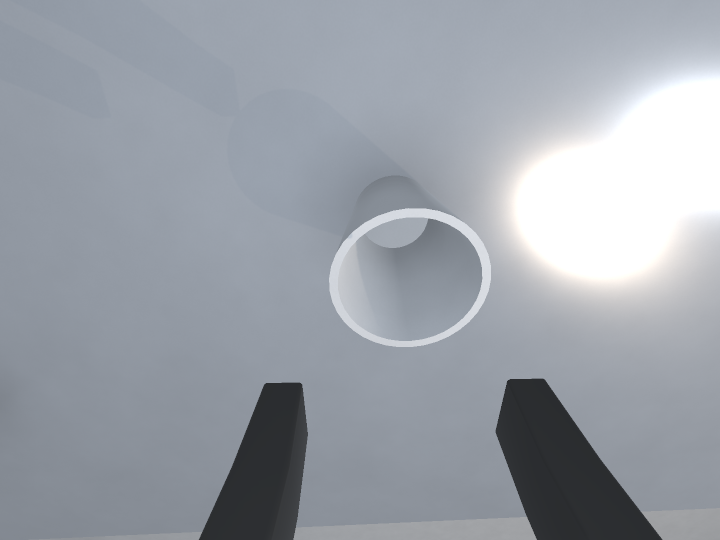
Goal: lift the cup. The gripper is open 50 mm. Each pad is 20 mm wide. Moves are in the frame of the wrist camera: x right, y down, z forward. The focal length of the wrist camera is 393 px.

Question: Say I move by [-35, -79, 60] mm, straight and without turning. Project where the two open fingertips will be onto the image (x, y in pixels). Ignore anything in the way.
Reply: [240, 165] and [363, 163]

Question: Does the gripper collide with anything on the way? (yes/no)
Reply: yes

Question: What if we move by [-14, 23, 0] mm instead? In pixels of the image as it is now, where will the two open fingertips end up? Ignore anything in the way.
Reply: [250, 501] and [446, 497]

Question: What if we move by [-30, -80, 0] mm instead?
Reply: [187, 99] and [382, 96]

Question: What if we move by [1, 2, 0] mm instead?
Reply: [307, 418] and [503, 415]
